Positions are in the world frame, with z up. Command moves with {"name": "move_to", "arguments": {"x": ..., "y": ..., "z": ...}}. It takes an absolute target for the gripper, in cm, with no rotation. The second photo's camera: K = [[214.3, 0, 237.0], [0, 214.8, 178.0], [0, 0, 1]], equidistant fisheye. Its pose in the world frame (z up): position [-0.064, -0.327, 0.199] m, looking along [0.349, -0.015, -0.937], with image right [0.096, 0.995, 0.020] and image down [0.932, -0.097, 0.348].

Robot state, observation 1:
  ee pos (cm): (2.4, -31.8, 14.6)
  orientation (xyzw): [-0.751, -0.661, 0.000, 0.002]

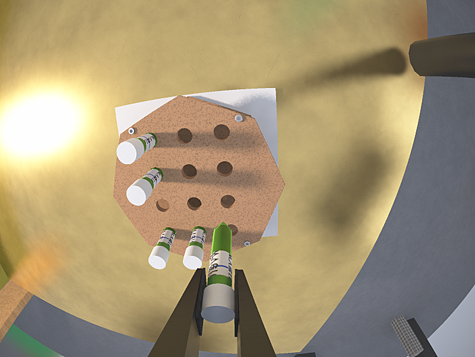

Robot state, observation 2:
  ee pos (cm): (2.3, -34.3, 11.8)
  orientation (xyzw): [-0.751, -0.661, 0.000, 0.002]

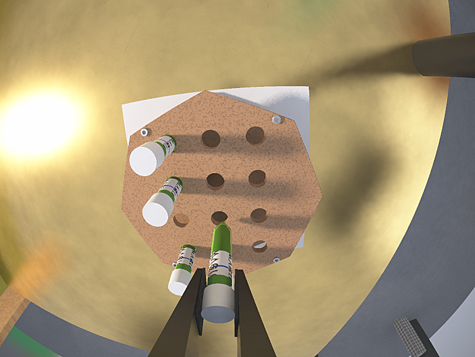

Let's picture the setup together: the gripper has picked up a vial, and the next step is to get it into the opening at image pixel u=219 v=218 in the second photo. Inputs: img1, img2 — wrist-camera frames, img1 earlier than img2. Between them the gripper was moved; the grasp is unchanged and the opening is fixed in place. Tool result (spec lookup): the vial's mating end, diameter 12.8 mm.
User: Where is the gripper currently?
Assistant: (2.3, -34.3, 11.8)
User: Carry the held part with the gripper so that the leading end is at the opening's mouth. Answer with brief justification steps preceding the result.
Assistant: Now at (2.3, -34.3, 11.8)
Move by (-0.1, -0.3, -0.7)
x: 2.3 - 0.1 = 2.2
y: -34.3 - 0.3 = -34.6
z: 11.8 - 0.7 = 11.1
Answer: {"name": "move_to", "arguments": {"x": 2.2, "y": -34.6, "z": 11.1}}
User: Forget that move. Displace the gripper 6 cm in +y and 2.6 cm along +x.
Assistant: {"name": "move_to", "arguments": {"x": 4.9, "y": -28.3, "z": 11.8}}
